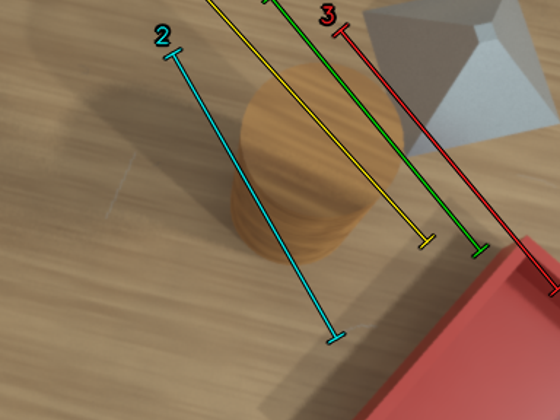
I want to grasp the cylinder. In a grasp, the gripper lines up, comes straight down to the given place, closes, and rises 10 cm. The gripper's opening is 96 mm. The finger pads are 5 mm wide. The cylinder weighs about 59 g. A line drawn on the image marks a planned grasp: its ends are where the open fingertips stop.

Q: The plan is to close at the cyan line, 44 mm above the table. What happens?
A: It slips out as the fingers close.
